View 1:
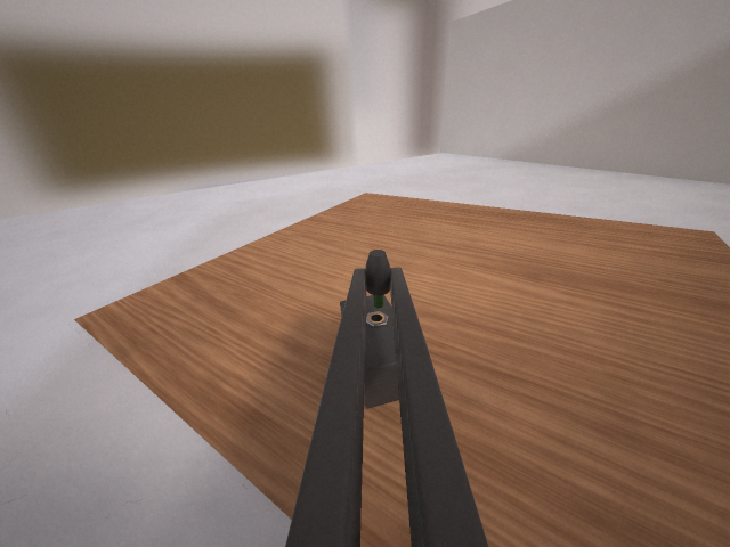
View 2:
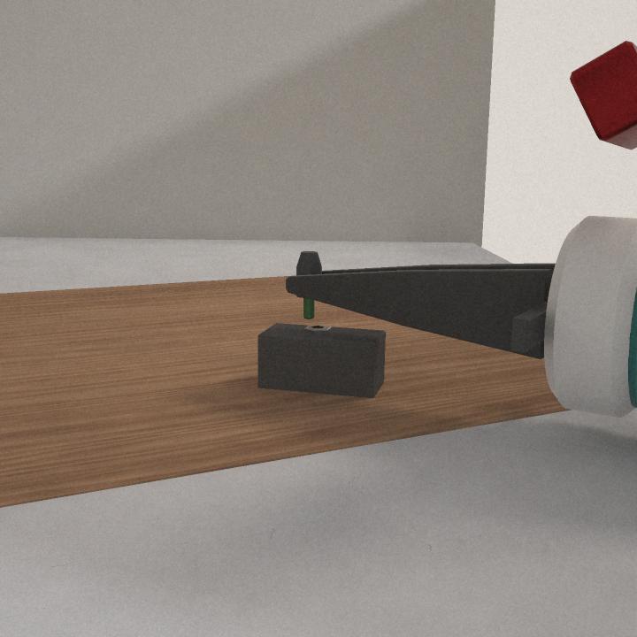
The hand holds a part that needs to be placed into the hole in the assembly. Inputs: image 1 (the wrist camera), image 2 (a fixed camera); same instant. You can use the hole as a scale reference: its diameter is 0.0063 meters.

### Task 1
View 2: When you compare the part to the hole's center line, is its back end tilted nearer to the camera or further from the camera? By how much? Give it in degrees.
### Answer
0°

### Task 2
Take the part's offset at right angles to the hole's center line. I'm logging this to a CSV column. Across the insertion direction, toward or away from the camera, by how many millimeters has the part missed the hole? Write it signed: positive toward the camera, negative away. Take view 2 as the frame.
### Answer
-4

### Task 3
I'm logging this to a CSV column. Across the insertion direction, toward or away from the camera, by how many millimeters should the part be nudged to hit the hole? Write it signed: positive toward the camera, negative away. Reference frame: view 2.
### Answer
4
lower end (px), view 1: (378, 306)
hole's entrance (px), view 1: (376, 317)
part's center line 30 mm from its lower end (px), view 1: (377, 256)
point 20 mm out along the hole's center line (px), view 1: (375, 286)
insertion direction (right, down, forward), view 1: [0.05, 0.87, 0.49]
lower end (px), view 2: (308, 318)
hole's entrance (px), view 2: (317, 327)
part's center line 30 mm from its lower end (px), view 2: (309, 256)
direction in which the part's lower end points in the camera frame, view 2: [-0.01, 0.98, 0.20]
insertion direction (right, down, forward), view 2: [-0.02, 0.98, 0.20]
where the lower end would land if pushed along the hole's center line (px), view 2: (308, 325)
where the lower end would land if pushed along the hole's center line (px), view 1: (379, 311)

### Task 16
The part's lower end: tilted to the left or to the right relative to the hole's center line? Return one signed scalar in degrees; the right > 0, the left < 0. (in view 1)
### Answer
0

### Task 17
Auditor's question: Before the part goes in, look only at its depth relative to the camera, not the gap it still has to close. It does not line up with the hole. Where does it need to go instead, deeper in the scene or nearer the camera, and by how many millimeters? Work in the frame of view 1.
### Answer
Nearer the camera, 6 mm

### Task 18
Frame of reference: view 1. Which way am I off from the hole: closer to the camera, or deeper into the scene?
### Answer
Deeper into the scene.

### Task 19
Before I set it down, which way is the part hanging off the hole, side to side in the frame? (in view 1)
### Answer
Right

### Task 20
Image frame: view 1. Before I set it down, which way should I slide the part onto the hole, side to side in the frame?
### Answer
Left
